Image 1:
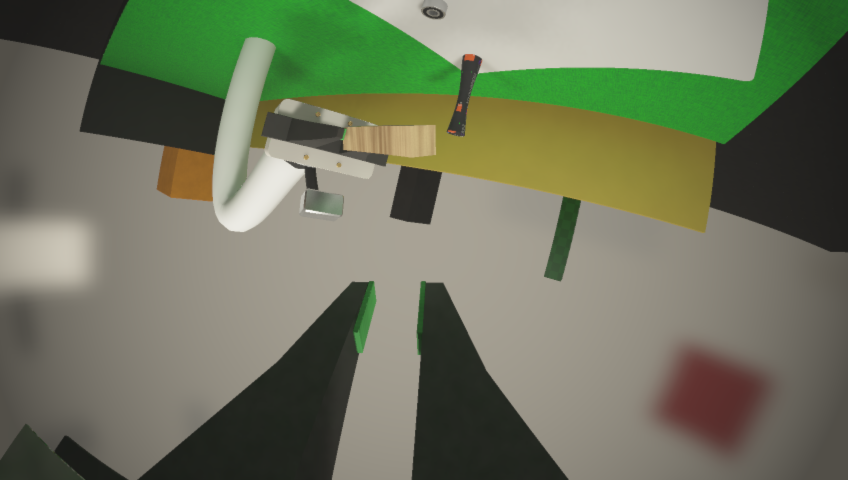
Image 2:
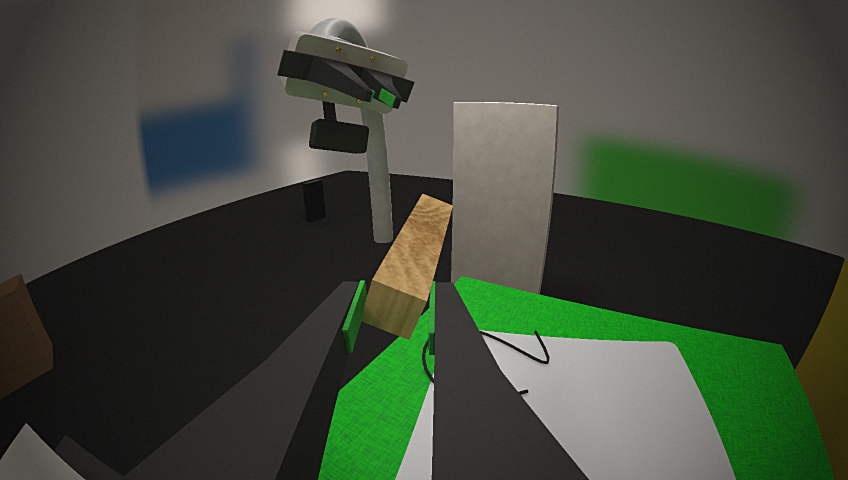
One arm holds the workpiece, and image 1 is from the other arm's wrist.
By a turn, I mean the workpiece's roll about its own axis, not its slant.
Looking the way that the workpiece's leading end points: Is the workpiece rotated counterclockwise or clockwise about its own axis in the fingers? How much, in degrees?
clockwise, 20.5°
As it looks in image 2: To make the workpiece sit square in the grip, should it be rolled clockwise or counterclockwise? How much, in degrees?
counterclockwise, 20.5°
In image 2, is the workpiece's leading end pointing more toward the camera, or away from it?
away
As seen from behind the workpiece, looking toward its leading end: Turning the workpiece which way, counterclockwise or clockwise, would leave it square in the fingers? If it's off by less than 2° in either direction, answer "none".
counterclockwise
